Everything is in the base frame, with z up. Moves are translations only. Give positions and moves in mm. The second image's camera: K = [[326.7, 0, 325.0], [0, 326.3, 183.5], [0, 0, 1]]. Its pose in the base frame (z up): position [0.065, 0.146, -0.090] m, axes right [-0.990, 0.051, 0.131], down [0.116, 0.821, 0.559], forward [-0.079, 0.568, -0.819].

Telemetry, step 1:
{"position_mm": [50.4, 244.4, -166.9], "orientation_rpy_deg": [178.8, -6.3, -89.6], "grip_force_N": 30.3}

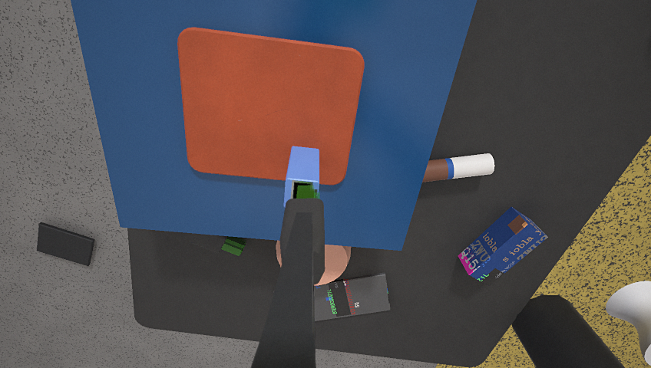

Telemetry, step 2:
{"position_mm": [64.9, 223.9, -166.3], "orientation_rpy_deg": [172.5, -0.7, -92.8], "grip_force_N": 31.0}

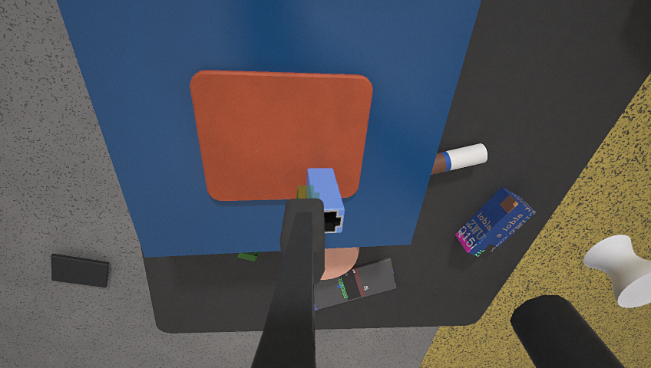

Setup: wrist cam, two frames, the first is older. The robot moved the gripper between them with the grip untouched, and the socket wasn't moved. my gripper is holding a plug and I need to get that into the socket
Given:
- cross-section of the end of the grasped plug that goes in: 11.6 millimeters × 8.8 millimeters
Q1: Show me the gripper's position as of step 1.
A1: [50.4, 244.4, -166.9]
